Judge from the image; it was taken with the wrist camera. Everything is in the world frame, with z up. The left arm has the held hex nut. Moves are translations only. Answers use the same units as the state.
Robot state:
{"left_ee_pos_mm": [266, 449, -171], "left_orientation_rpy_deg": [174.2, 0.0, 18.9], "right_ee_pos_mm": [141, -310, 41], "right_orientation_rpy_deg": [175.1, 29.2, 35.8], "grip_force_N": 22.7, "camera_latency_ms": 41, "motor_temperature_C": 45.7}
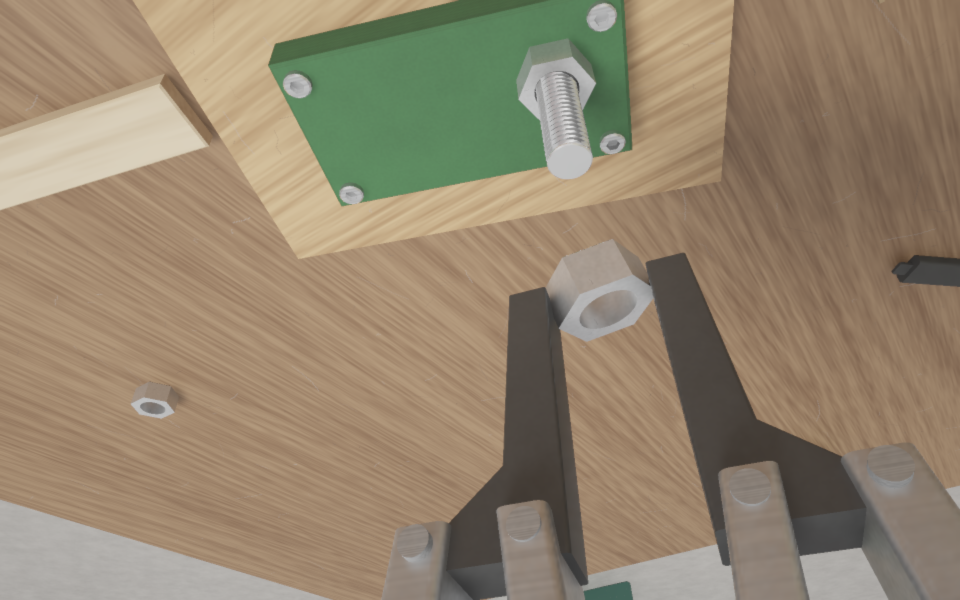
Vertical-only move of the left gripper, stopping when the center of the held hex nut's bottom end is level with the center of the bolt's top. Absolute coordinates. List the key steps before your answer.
Now at [266, 449, -171]
Move by [0, 0, -32]
x: 266 + 0 = 266
y: 449 + 0 = 449
z: -171 - 32 = -203
Final answer: [266, 449, -203]
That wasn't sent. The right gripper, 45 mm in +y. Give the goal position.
[141, -265, 41]
